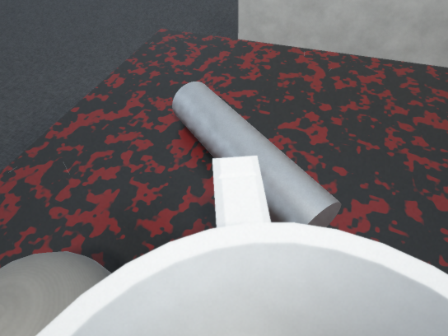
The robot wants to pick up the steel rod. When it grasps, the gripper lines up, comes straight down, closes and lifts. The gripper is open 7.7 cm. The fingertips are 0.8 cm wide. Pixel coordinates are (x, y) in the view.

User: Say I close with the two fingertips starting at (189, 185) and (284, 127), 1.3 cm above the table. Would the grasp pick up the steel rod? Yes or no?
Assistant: Yes
